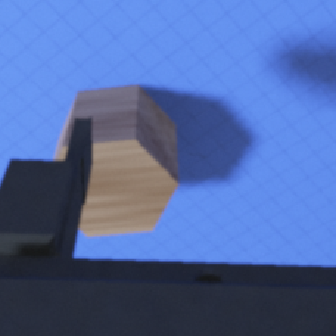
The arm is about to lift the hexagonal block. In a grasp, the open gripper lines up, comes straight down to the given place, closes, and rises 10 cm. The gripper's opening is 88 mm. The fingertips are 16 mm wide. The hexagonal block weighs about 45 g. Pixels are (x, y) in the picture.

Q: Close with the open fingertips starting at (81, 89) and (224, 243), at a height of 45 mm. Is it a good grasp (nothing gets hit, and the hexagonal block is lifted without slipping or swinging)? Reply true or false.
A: false
